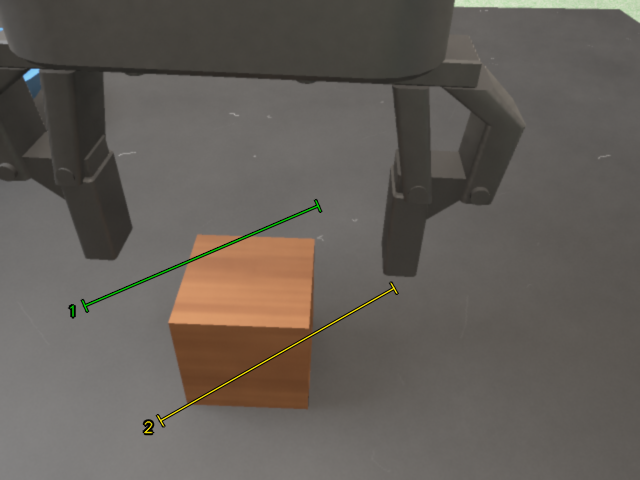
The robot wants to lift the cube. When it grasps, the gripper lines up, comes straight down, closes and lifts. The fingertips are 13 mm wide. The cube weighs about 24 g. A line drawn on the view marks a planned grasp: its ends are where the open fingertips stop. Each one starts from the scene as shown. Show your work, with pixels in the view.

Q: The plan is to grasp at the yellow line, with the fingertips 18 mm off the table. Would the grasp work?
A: Open fingertips: [160, 420] and [393, 288]
Way in: clear.
The fingers overlap it by 16 mm from their tips.
They meet a corner or a slope.
That's too steep for friction to hold.
Answer: No.

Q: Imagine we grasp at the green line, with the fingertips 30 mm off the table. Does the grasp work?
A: Open fingertips: [84, 305] and [318, 205]
Way in: clear.
The fingers overlap it by 4 mm from their tips.
They meet a corner or a slope.
That's too steep for friction to hold.
Answer: No
